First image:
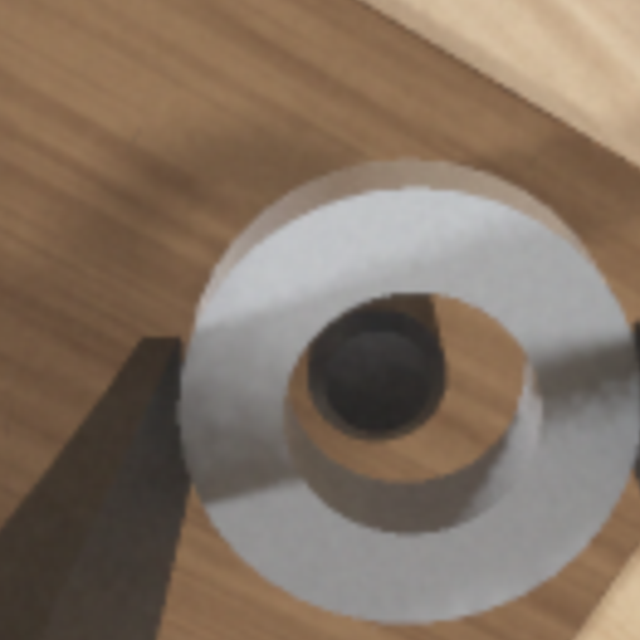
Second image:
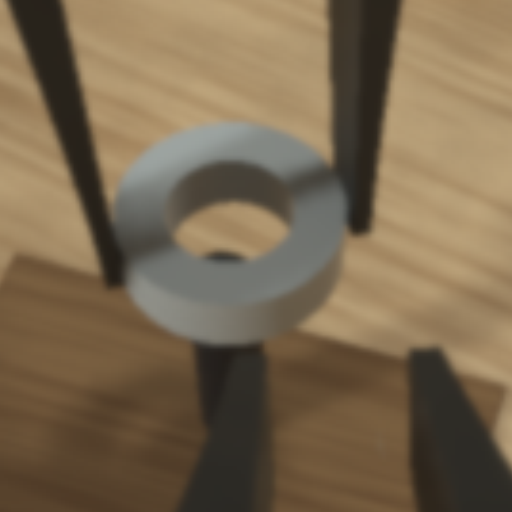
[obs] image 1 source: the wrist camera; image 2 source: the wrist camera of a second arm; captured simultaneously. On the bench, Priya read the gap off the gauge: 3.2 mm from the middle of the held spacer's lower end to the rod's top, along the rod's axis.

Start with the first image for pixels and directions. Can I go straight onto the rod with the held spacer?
Yes. It's lined up and straight, so push it straight on.
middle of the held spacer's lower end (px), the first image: x=406, y=371
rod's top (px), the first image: x=378, y=382
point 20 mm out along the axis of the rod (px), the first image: x=386, y=464
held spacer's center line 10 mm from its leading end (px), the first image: x=412, y=409
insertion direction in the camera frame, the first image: [-0.06, -0.34, 0.94]
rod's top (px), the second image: x=222, y=274
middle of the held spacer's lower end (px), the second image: x=232, y=251
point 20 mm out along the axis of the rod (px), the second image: x=216, y=202
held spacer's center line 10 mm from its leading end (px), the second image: x=230, y=216
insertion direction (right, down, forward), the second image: [-0.03, 0.52, 0.85]
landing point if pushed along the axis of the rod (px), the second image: x=233, y=262
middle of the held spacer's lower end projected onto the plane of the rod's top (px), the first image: x=404, y=360

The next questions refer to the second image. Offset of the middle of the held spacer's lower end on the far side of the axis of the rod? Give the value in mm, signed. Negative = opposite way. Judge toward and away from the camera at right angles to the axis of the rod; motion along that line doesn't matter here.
2.5

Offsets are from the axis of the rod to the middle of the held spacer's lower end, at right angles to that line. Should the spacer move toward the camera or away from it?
toward

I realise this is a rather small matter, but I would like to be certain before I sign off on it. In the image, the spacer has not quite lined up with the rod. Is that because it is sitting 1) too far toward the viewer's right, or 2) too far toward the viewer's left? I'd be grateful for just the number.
1

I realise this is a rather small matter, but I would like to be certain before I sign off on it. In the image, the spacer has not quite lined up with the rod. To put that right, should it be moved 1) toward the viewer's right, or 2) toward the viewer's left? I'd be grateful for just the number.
2
